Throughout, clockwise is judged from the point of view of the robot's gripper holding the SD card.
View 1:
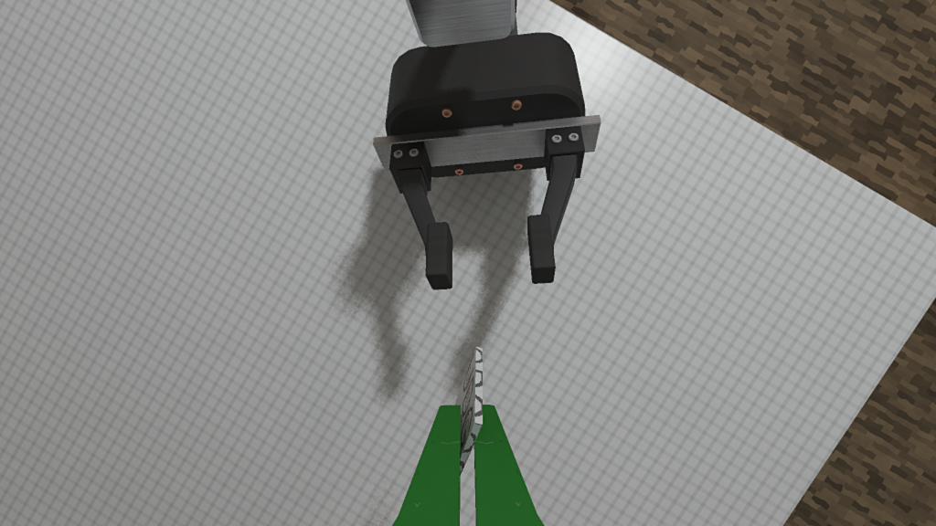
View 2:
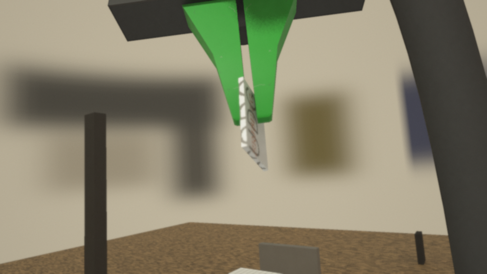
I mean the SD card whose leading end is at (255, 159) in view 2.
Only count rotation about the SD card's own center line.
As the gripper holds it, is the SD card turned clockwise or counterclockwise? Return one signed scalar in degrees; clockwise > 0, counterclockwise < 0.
17
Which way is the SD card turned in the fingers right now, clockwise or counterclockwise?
clockwise
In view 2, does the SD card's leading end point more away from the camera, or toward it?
toward
